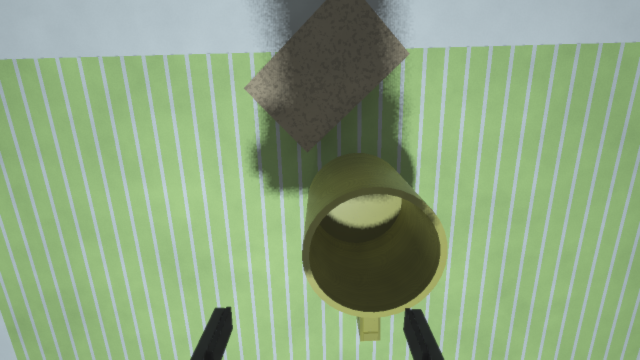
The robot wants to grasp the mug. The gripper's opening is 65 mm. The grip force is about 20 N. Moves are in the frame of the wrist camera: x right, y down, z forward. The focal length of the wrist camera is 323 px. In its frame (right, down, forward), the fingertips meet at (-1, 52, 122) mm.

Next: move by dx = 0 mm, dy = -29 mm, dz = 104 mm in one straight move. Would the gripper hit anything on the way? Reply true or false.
true

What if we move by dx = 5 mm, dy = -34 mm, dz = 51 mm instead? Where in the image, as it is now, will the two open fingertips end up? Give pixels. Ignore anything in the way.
(267, 213) and (389, 214)

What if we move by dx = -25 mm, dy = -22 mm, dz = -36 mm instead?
(101, 290) and (343, 292)
